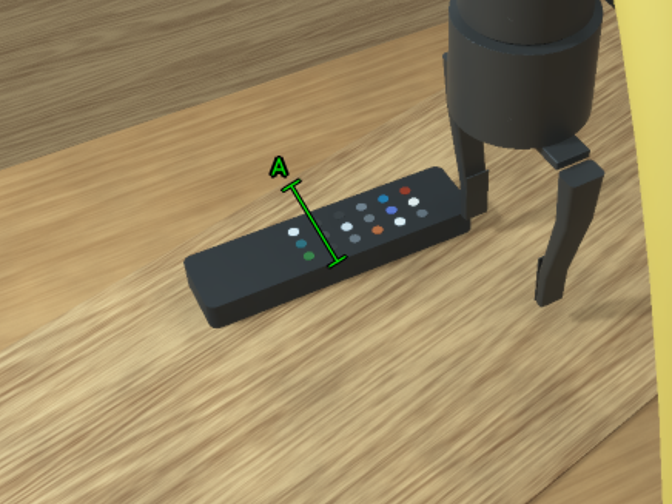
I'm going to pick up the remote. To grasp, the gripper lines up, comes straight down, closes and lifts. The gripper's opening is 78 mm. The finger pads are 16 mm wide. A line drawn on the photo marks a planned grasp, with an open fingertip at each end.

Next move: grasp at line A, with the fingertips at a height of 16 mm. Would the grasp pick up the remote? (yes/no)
no
